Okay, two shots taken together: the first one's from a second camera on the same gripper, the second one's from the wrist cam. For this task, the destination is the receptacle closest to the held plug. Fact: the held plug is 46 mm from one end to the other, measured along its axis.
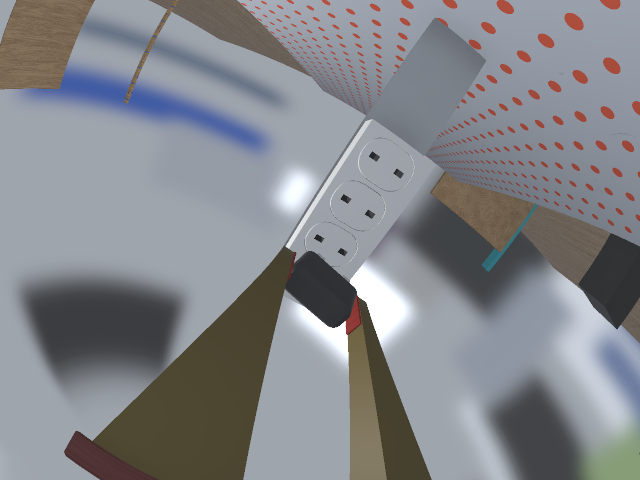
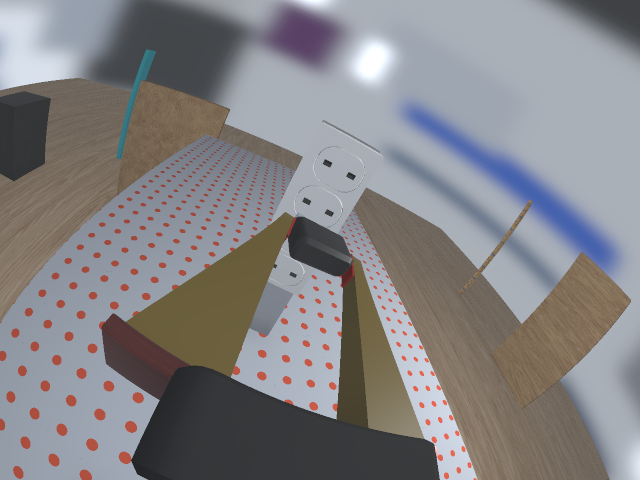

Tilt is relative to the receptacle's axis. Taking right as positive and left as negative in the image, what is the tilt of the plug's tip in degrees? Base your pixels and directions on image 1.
13°
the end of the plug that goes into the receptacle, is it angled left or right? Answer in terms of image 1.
right
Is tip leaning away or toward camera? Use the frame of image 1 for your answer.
away
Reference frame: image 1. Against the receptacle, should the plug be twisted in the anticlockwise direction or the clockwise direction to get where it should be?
anticlockwise
